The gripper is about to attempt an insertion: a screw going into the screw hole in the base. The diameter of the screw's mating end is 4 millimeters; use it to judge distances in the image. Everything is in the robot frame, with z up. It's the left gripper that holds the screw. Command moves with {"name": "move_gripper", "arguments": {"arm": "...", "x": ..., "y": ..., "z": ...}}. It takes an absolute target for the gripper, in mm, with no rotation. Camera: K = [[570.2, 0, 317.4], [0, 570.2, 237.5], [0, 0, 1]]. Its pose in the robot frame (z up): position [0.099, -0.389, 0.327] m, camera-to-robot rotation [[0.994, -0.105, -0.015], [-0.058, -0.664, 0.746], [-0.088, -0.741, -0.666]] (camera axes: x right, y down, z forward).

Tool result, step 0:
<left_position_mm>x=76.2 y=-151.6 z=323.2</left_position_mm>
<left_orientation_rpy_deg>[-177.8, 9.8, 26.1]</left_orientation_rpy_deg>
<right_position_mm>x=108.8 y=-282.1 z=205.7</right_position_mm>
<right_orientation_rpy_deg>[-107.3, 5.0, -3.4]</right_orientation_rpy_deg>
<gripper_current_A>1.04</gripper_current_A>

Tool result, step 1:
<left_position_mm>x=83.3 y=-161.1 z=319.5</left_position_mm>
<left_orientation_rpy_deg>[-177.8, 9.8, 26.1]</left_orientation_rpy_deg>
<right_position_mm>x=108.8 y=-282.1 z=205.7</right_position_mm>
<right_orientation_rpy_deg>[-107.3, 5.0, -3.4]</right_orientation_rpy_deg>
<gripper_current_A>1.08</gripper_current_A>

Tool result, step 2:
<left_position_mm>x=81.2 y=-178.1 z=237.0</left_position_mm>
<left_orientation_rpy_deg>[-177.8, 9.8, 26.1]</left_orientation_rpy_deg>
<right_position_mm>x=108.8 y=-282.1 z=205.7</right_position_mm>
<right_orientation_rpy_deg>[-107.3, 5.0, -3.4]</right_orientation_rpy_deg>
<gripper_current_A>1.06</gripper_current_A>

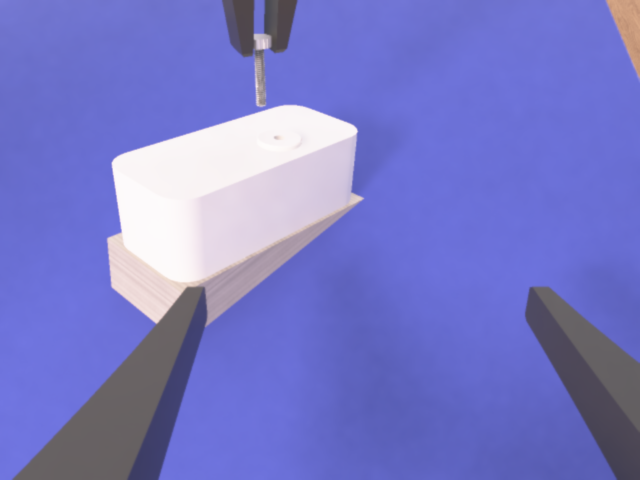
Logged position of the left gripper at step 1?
x=83.3 y=-161.1 z=319.5
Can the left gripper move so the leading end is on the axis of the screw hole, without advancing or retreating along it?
{"name": "move_gripper", "arguments": {"arm": "left", "x": 88.7, "y": -184.9, "z": 236.9}}
